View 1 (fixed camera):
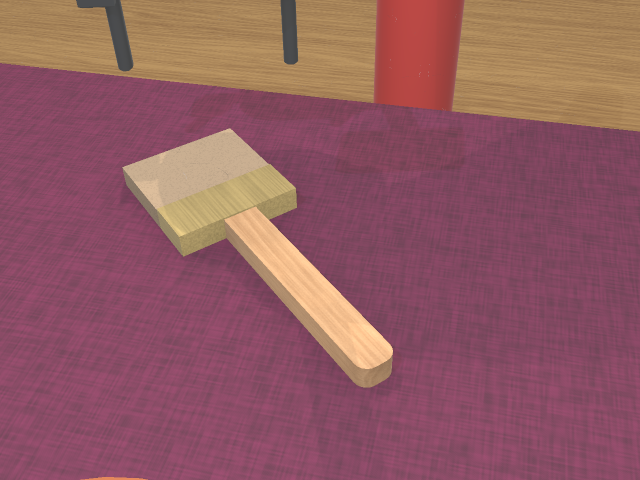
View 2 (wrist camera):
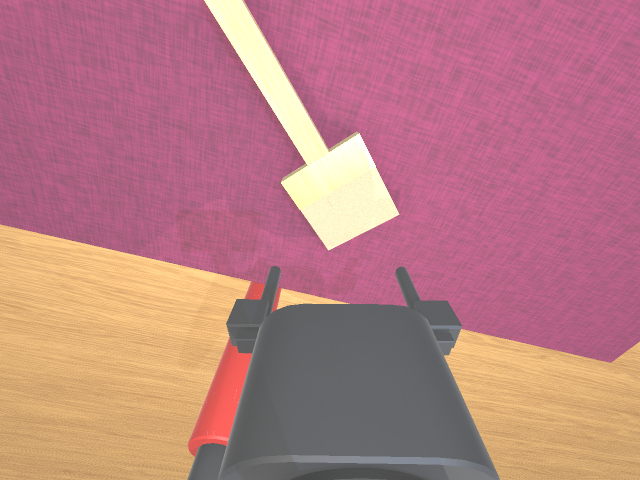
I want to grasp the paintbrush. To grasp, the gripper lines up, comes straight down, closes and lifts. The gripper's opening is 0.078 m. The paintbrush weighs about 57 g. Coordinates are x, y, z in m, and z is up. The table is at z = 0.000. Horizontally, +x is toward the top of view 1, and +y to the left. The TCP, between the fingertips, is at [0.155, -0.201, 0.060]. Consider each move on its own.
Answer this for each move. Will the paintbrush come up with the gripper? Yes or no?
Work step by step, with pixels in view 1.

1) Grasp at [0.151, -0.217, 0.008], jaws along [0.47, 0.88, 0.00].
Open fingertips: [191, 134] and [308, 169]
Their height above the table: 0.008 m
Way in: clear.
The fingers overlap it by 0.004 m from their tips.
They meet a corner or a slope.
That's too steep for friction to hold.
Answer: No

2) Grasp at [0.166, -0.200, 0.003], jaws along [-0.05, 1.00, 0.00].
Open fingertips: [153, 147] and [287, 140]
Their height above the table: 0.003 m
Way in: clear.
The fingers overlap it by 0.009 m from their tips.
They meet a corner or a slope.
That's too steep for friction to hold.
Answer: No
